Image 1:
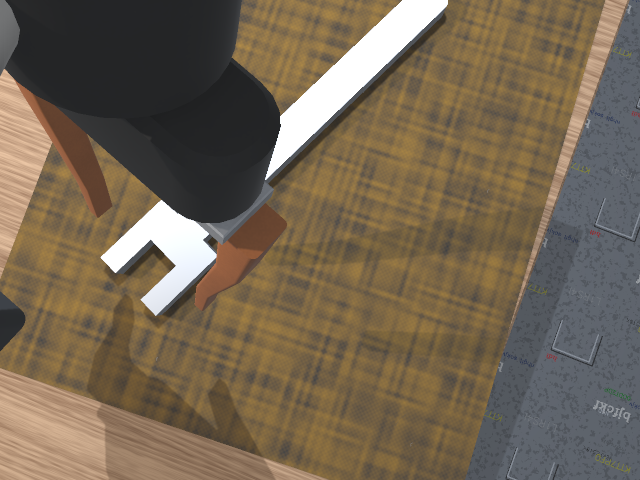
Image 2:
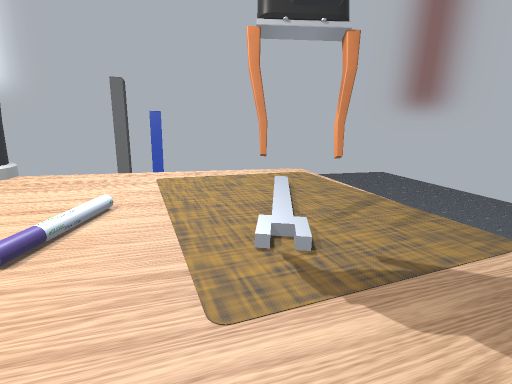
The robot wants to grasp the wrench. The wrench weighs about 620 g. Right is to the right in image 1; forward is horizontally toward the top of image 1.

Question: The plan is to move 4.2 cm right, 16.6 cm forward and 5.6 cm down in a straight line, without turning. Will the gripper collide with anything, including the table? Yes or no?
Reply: No
